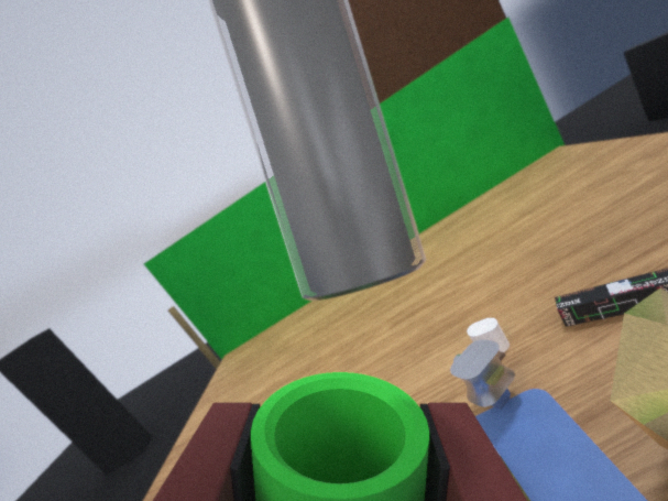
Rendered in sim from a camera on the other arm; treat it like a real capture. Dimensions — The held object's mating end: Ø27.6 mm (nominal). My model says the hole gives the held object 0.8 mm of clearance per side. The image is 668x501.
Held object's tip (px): (364, 282)
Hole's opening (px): (340, 420)
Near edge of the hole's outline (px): (336, 474)
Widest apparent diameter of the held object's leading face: 116 px
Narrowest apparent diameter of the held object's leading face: 12 px
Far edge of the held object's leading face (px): (366, 276)
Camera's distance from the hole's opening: 8.5 cm
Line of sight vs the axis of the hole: 51 degrees
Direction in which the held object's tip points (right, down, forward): [0.30, 0.95, 0.03]
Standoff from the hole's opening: 31 mm
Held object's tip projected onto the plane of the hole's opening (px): (362, 404)
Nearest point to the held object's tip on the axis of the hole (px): (340, 289)
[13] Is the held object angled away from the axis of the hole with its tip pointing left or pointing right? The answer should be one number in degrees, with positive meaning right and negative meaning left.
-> 18
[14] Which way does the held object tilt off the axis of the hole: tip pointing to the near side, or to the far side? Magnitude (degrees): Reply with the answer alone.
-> Near side, 12 degrees
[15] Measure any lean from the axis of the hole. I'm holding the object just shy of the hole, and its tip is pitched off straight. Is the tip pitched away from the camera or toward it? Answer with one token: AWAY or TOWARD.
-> TOWARD
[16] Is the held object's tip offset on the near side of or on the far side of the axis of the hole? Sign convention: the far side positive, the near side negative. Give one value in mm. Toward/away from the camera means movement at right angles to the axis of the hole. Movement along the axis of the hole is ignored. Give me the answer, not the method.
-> 6
